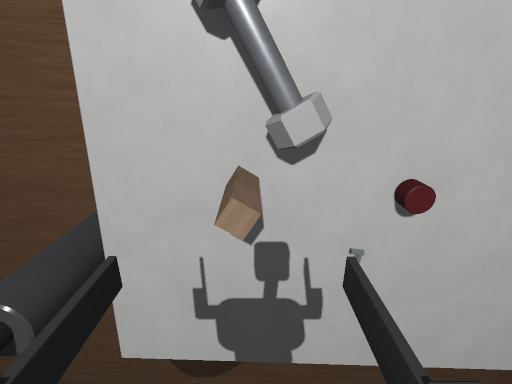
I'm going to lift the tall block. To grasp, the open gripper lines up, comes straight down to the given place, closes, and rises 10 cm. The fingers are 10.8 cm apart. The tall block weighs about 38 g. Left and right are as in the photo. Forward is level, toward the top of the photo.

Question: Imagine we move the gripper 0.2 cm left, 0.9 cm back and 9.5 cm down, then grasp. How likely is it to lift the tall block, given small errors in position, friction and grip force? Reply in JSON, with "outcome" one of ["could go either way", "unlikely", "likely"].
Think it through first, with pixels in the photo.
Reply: Open fingertips: [173, 207] and [303, 207]
Their height above the table: 7.2 cm
Way in: clear.
The fingers overlap it by 2.1 cm from their tips.
Width at the pads: 3.5 cm
Once gripped, the pads press on it head-on.
Weight: about 38 g
Center of mass: [240, 197], 0.0 cm horizontally from the middle of where it's gripped
The pads can hold that.
Answer: {"outcome": "likely"}

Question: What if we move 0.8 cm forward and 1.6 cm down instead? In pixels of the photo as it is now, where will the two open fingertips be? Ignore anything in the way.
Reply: [132, 238] and [336, 238]
